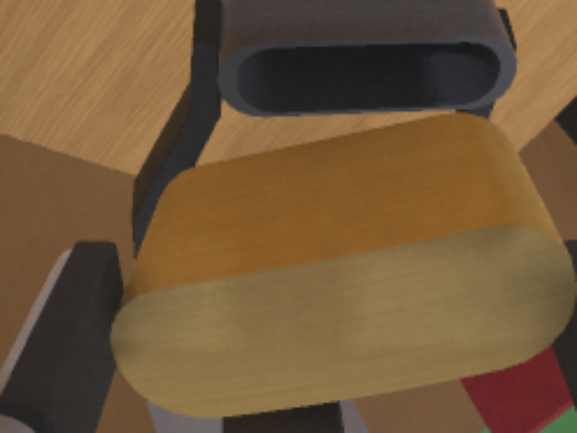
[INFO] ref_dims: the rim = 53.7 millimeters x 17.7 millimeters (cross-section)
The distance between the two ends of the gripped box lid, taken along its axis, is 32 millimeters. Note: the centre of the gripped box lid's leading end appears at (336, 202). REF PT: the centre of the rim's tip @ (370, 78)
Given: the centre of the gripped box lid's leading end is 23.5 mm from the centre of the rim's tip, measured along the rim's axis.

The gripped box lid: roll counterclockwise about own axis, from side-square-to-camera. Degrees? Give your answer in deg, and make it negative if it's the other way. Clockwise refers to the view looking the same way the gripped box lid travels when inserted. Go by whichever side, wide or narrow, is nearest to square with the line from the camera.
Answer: 11

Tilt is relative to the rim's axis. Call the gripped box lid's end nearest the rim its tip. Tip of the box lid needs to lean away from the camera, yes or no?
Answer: No

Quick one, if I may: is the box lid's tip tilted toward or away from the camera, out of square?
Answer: Away

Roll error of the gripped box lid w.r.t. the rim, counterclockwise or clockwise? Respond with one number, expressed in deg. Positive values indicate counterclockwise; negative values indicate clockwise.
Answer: 13

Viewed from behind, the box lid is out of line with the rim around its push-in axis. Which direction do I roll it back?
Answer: Clockwise

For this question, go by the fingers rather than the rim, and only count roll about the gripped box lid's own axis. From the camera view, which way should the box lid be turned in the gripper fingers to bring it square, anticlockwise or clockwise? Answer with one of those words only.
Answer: clockwise

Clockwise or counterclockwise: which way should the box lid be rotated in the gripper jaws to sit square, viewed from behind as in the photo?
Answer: Clockwise

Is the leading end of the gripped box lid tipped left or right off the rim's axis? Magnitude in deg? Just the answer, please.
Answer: Right, 1°

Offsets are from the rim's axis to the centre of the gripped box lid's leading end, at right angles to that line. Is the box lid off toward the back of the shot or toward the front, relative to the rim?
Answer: Toward the back

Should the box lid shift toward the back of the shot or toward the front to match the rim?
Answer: Toward the front
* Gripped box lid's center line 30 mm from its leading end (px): (339, 325)
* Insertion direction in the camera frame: [-0.07, -0.73, 0.69]
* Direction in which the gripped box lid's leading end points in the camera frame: [0.00, -0.41, 0.91]
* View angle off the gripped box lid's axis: 30°
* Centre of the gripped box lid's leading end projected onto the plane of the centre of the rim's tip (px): (325, 97)
